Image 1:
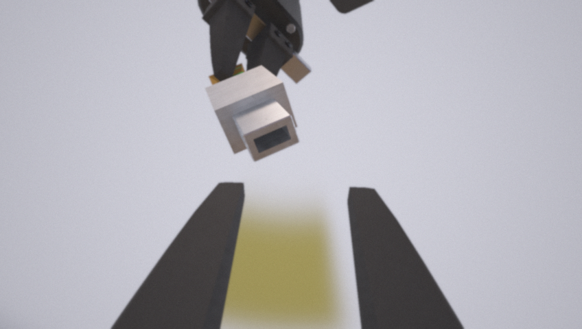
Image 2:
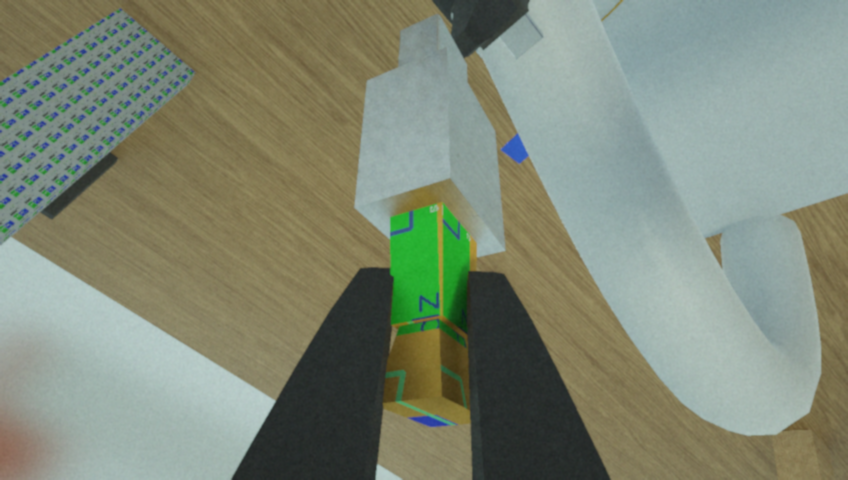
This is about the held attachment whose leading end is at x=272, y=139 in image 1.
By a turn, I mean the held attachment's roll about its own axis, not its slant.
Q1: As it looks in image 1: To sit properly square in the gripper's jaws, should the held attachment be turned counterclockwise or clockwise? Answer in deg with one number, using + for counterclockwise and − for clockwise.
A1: 28

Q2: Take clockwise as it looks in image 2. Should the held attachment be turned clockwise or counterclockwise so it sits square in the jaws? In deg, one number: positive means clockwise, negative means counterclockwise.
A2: 28

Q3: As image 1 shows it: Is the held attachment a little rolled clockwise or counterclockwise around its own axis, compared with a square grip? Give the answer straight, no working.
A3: Clockwise
